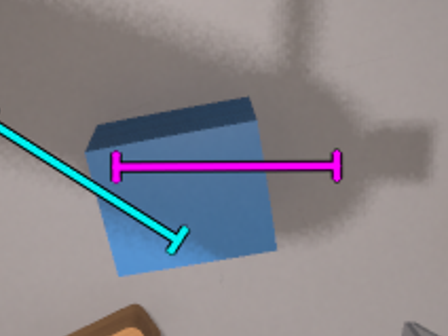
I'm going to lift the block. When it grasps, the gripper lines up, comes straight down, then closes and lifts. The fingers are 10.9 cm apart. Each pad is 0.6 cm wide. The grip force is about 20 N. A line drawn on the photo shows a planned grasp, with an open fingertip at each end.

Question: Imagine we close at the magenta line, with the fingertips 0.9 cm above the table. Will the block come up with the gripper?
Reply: No.
